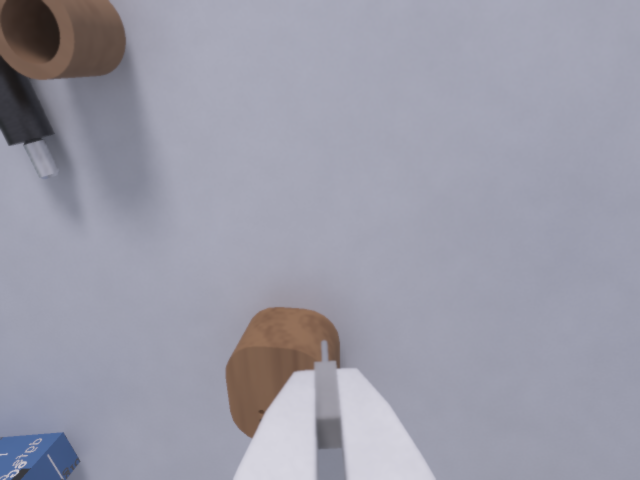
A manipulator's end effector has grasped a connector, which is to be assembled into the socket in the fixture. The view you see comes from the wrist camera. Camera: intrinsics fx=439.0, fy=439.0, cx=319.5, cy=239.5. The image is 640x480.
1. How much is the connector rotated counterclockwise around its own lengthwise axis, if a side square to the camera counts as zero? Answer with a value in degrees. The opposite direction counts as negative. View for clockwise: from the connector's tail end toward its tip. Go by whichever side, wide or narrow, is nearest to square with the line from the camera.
0

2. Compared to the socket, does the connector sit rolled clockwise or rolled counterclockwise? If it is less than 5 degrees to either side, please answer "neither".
neither

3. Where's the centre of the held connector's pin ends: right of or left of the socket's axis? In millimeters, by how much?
9.9 mm right

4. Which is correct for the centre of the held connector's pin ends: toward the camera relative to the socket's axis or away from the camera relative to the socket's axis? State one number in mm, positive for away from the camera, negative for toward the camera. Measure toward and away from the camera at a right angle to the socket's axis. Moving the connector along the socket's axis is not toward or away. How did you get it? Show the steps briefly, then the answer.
Tip at [324, 349], socket at [262, 417]
Gap along the axis ≈ 11.4 mm
Pushed straight in, it lands at [331, 322]
Its miss has a component of 112.0 px toward the camera
Scale that way ≈ 2.84 px/mm
Offset = 112.0 / 2.84 = 39.4 mm
Answer: -39.4

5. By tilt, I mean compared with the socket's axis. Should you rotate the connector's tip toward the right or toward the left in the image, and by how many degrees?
Toward the right, 11°

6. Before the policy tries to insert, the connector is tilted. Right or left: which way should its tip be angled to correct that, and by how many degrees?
Right, 11 degrees
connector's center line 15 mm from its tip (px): [327, 395]
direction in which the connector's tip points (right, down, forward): [-0.03, -0.40, 0.92]
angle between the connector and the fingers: 0 degrees
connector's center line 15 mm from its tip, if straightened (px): [312, 394]
